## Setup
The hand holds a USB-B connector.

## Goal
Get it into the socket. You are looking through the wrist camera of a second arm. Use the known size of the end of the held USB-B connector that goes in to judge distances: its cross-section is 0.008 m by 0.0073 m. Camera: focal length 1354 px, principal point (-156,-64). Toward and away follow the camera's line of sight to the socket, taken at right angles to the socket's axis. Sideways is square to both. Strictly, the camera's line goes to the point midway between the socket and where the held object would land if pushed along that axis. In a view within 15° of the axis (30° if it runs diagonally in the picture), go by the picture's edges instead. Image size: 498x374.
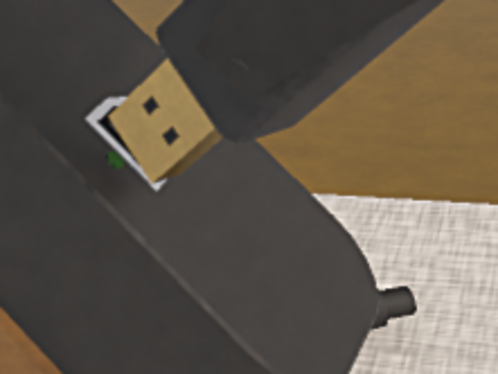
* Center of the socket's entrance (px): (137,136)
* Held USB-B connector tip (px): (152,143)
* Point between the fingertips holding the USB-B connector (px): (265,28)
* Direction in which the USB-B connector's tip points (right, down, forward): [-0.41, 0.62, 0.67]
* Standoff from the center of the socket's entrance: 6.6 mm
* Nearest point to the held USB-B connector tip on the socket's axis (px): (175,100)
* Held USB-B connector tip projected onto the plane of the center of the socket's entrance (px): (113,180)
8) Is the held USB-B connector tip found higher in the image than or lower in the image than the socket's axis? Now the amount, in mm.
1.5 mm lower
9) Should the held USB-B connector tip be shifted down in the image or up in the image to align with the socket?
Up
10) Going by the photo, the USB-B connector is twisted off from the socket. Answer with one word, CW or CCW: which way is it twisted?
CW
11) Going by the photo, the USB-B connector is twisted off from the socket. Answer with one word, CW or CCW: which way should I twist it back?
CCW
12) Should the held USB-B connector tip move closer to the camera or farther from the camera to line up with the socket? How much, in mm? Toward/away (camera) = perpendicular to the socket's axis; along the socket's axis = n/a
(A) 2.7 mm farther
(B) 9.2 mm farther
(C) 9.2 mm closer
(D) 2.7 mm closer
B
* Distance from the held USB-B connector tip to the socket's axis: 9.3 mm
